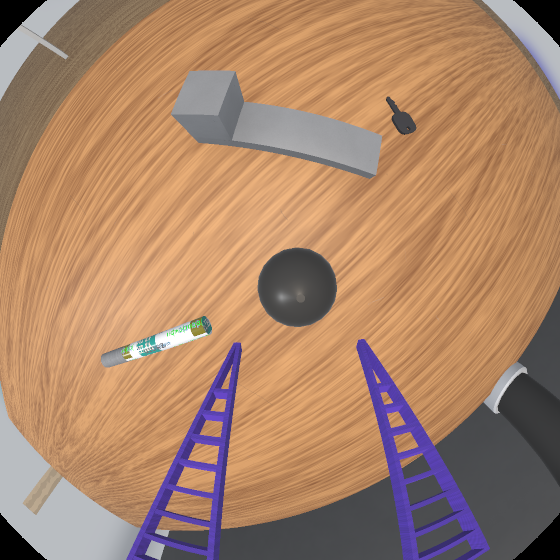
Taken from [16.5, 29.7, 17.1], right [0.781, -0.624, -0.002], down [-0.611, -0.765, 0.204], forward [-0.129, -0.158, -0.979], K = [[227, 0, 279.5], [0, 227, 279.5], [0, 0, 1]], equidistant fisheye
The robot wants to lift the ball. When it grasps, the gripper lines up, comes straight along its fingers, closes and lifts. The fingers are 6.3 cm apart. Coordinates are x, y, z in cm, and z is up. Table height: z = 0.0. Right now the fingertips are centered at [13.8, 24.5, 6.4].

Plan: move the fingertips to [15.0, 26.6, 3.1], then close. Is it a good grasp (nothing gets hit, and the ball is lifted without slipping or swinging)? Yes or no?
Yes

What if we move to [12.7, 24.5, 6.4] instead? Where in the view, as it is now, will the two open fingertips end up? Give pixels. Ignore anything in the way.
[227, 355] and [341, 354]

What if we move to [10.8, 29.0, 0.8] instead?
[189, 289] and [268, 289]

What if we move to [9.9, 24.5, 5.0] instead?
[202, 365] and [300, 367]

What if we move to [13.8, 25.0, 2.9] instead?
[245, 316] and [338, 315]
